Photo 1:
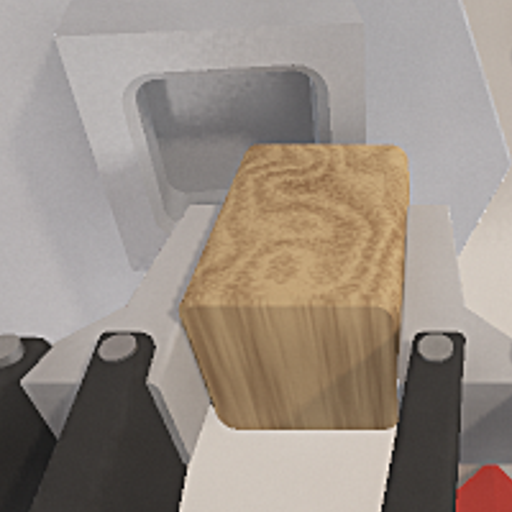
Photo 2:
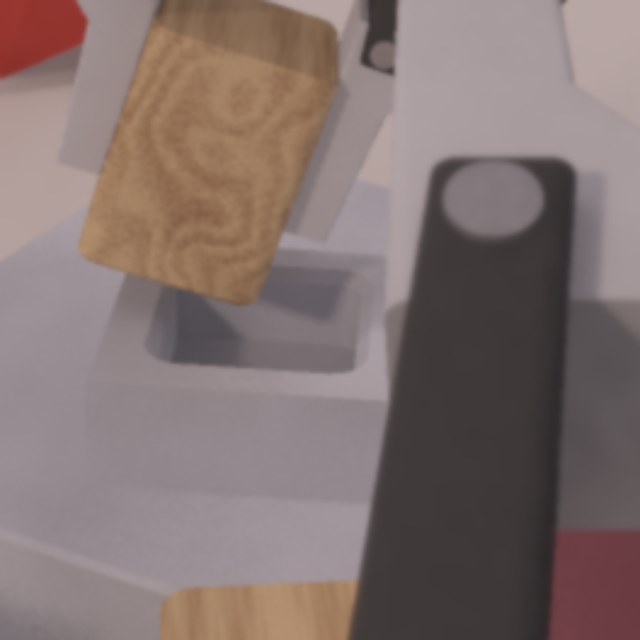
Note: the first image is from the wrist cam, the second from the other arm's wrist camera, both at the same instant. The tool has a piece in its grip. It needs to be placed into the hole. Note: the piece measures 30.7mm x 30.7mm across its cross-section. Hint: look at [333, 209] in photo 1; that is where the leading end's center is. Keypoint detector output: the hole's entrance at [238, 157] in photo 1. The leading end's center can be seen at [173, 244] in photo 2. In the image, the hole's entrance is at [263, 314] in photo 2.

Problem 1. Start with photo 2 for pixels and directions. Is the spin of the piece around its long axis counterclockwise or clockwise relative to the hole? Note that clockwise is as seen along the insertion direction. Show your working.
Across its leading end, its midline runs from [90, 219] to [254, 268]
Matched to the hole, that would run from [91, 217] to [254, 270]
So it's rolled about 3° counterclockwise
=> counterclockwise
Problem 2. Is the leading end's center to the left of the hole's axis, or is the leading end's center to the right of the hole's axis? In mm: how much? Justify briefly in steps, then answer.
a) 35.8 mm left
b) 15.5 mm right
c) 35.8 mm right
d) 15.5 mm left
Leading end at [173, 244], hole at [263, 314]
Gap along the axis ≈ 6.7 mm
Pushed straight in, it lands at [172, 280]
Its miss has a component of 93.3 px left
Scale that way ≈ 6.01 px/mm
Offset = 93.3 / 6.01 = 15.5 mm
=> d
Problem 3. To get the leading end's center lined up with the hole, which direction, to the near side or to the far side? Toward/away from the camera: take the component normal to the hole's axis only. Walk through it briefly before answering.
Photo 2: leading end at [173, 244], hole at [263, 314]
Photo 1: leading end at [333, 209], hole at [238, 157]
Let g be the gap along the axis, d the offset away from photo 2's camera, and s the offset to the right in photo 2
s ≈ -15.5 mm
In photo 2 it looks 11.1 mm out along the axis: 0.88 g + 0.48 d + 0.01 s = 11.1
In photo 1 it looks 10.9 mm out along the axis: 0.51 g + 0.85 d + 0.14 s = 10.9
Solving: g = 6.5 mm, d = 11.4 mm
=> near side
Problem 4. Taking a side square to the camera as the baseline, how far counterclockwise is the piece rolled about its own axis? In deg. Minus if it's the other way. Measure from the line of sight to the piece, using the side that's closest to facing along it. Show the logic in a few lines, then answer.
Across its leading end, its midline runs from [90, 219] to [254, 268]
Square to the camera, that would run from [91, 217] to [254, 271]
So it's rolled about 4° counterclockwise
=> 4
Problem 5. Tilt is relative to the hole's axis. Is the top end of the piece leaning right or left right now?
Right
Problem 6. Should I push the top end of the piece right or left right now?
Left
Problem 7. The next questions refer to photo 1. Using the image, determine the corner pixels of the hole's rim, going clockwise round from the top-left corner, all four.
[129, 85], [316, 73], [326, 214], [168, 232]
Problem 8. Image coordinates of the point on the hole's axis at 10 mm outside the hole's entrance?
[241, 186]
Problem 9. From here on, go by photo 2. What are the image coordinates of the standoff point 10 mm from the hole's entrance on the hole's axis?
[266, 259]
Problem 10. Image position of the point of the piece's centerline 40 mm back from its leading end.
[248, 33]
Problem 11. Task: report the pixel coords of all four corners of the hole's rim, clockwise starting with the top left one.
[181, 264], [363, 276], [354, 369], [153, 355]
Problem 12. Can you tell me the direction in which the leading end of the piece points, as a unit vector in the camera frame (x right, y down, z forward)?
[-0.35, 0.90, 0.25]
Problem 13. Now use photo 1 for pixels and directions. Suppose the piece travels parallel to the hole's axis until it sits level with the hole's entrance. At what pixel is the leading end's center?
[328, 190]
